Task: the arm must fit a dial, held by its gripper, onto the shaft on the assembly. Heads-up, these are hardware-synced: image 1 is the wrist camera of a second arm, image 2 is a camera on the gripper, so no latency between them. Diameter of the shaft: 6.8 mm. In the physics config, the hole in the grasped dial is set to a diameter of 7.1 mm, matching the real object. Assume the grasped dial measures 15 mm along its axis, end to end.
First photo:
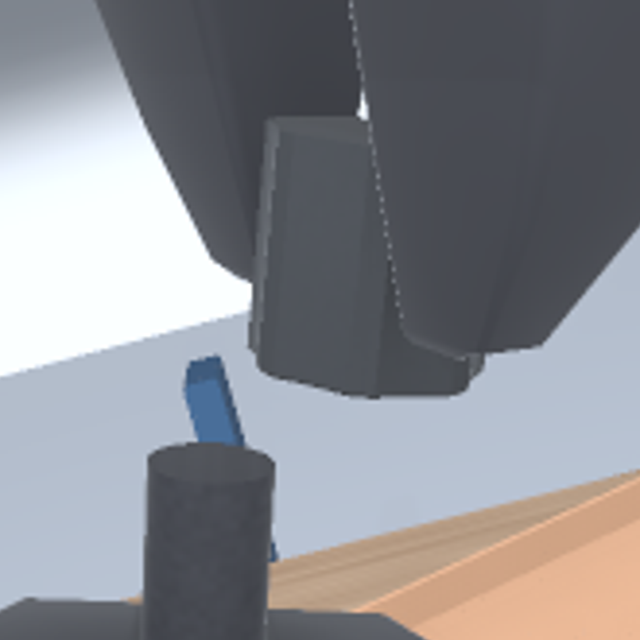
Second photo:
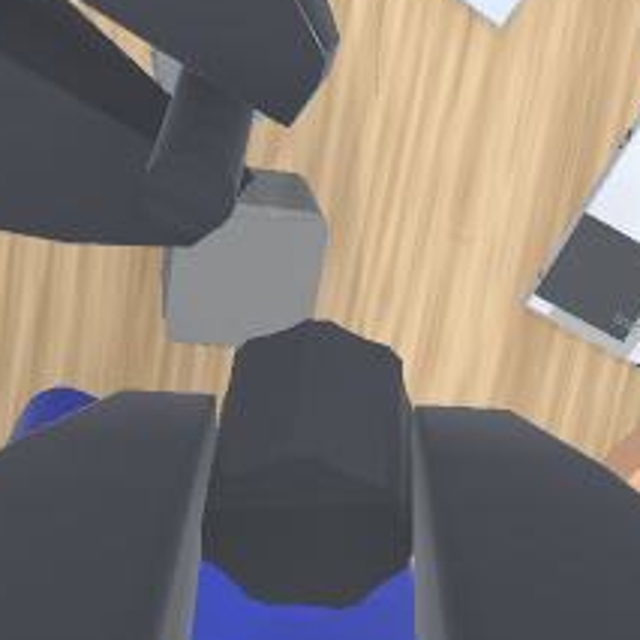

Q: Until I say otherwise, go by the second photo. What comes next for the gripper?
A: Move the dial 11.8 mm left and 15.4 mm toward the camera. Then guide it straight on.
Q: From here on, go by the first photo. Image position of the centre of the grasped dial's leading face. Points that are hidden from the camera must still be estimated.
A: (363, 366)
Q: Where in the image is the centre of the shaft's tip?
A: (211, 462)
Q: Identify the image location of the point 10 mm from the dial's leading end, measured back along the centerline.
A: (380, 209)
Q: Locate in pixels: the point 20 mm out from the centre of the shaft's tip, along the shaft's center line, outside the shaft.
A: (229, 78)
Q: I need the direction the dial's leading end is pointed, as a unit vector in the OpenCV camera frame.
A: [-0.08, 0.96, 0.28]
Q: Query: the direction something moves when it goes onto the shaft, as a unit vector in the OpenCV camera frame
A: [-0.05, 0.96, 0.28]
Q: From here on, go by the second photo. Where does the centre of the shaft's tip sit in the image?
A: (189, 194)
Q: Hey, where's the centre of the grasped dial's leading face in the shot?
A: (318, 394)
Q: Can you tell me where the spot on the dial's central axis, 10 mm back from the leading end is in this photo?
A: (308, 487)
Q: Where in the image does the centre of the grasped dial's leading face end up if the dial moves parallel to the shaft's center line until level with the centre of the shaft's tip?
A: (318, 385)
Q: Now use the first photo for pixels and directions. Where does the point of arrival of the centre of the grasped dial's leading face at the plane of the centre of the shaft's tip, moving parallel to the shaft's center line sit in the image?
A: (362, 382)
